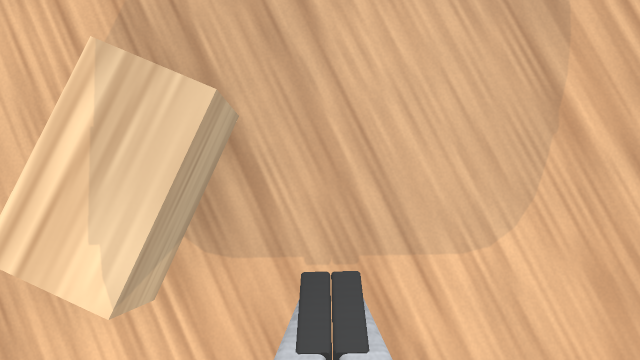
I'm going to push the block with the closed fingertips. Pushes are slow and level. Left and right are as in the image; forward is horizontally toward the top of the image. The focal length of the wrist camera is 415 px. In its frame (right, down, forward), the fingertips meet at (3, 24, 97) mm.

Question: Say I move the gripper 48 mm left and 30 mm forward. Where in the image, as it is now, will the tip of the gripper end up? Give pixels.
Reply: (132, 157)

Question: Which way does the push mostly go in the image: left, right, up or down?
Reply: left

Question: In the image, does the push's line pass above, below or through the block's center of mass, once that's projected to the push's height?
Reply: Above it

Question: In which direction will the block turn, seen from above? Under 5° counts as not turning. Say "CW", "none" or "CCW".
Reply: CCW

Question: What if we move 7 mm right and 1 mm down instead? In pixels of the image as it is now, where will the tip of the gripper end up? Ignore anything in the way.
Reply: (361, 281)

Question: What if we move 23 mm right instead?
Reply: (430, 282)
